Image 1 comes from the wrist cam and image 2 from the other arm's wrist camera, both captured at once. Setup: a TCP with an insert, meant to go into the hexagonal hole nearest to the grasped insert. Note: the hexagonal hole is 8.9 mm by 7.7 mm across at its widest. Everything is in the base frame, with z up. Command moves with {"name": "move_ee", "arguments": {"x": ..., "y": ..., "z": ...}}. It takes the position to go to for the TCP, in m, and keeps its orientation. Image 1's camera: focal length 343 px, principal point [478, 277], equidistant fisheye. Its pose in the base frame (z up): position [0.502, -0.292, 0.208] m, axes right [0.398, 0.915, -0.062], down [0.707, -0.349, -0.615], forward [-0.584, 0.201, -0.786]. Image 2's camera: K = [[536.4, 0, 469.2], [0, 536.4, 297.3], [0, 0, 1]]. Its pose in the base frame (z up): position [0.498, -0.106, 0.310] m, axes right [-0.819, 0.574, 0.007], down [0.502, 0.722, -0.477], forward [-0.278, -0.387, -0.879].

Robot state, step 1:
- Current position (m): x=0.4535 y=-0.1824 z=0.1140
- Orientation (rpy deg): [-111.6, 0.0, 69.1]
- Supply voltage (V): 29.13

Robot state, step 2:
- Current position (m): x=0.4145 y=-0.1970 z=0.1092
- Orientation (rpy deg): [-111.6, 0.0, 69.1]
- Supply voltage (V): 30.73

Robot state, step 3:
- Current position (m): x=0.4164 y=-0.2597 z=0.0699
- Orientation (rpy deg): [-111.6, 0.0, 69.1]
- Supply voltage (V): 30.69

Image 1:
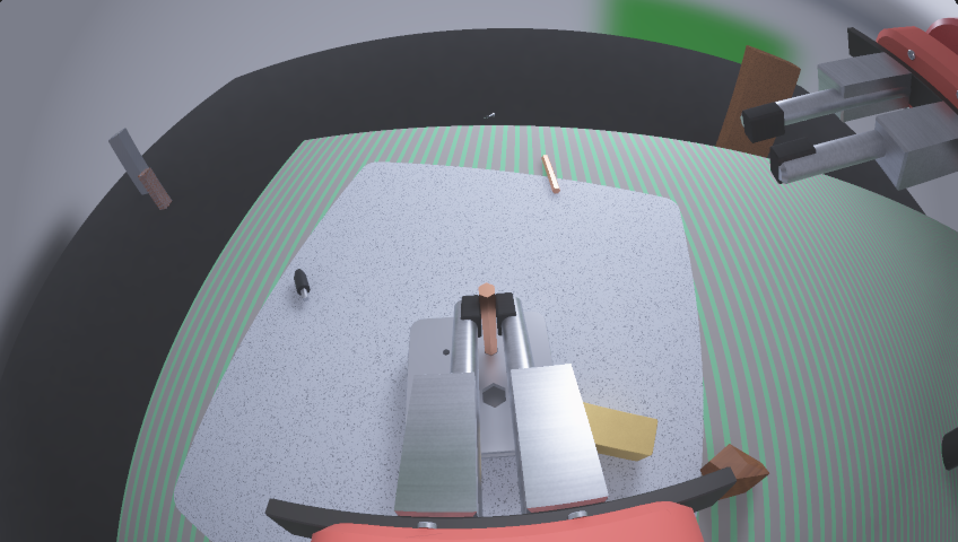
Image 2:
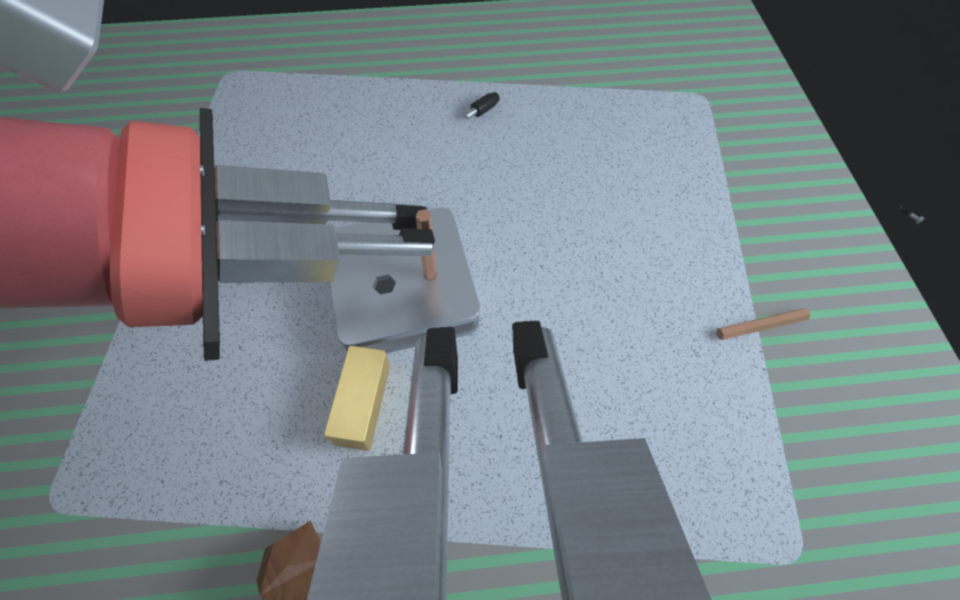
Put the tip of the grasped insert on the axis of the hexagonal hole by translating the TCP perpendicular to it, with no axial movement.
{"name": "move_ee", "arguments": {"x": 0.4164, "y": -0.2597, "z": 0.0699}}

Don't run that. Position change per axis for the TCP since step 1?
x=-0.0371 y=-0.0773 z=-0.0441

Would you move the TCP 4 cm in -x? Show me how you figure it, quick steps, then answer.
Now at x=0.4164 y=-0.2597 z=0.0699
Move by x=-0.0400 y=0.0000 z=0.0000
x: 0.4164 - 0.0400 = 0.3764
y: -0.2597 + 0.0000 = -0.2597
z: 0.0699 + 0.0000 = 0.0699
=> {"name": "move_ee", "arguments": {"x": 0.3764, "y": -0.2597, "z": 0.0699}}
